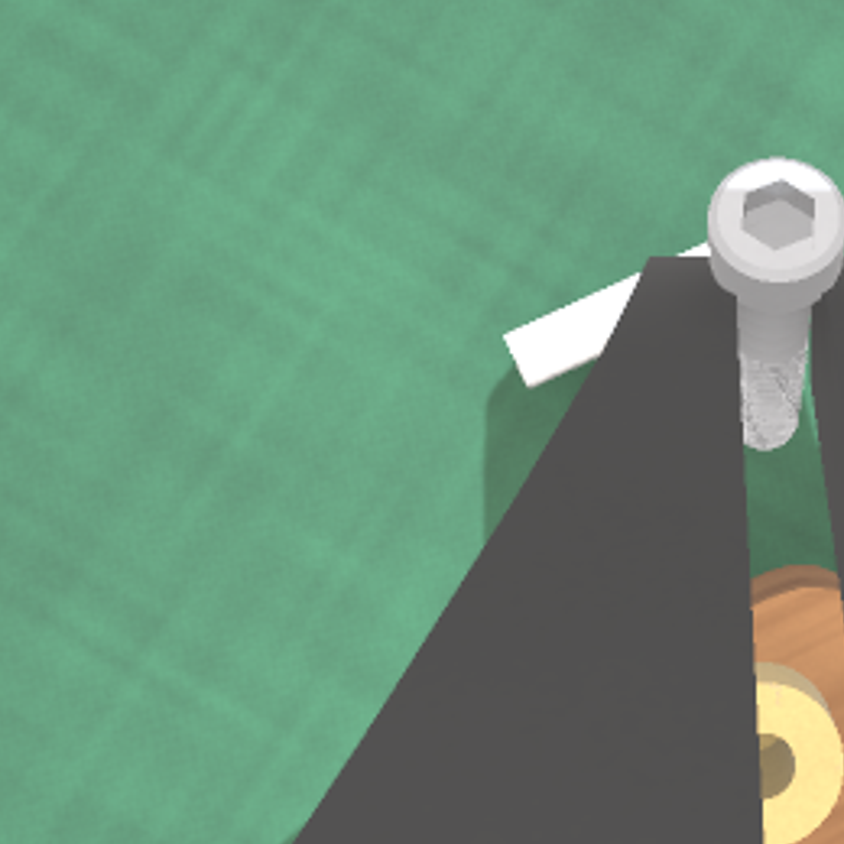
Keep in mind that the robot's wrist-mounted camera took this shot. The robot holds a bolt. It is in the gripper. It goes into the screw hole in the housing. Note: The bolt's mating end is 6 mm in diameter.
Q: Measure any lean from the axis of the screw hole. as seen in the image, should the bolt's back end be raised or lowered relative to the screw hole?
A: it should be lowered.

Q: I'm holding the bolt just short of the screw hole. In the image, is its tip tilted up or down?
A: Down

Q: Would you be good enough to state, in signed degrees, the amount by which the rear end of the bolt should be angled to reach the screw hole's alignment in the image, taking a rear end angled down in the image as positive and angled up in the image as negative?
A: +21.3°

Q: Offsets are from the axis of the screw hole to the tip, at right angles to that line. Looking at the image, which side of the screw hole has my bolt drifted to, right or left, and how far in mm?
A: Left, 1.6 mm

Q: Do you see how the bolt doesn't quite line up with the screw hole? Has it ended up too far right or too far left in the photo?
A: It's ended up too far left.

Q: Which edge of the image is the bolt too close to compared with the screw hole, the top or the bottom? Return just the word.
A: top

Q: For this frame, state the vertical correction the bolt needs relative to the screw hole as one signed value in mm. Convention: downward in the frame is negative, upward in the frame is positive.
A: -38.1 mm

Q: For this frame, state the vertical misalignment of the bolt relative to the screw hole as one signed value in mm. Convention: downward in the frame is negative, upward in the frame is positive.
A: +38.1 mm
